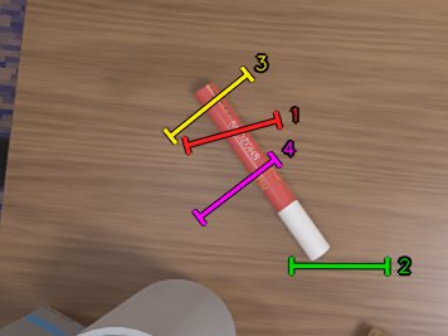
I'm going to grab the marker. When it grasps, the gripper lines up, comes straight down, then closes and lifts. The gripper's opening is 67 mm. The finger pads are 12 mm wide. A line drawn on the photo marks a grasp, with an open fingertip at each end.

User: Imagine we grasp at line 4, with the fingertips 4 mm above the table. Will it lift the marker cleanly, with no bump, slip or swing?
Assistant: Yes.
